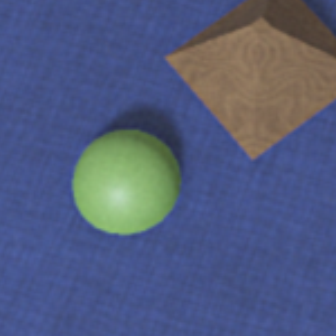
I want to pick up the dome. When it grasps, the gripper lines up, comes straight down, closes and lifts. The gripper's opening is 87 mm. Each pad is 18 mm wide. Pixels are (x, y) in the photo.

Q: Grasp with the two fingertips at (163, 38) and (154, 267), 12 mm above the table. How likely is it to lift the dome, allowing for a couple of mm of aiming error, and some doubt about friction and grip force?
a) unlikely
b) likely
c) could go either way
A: c
